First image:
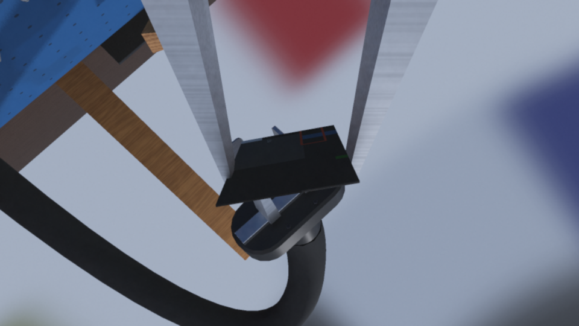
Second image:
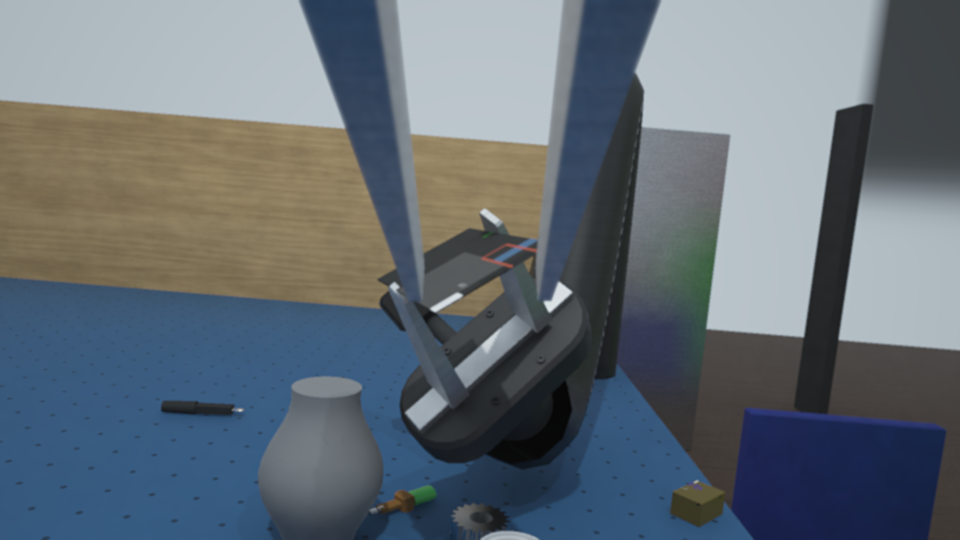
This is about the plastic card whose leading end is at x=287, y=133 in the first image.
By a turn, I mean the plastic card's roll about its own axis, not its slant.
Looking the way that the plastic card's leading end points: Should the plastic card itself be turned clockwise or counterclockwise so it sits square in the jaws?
clockwise
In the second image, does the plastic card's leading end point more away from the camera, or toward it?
toward
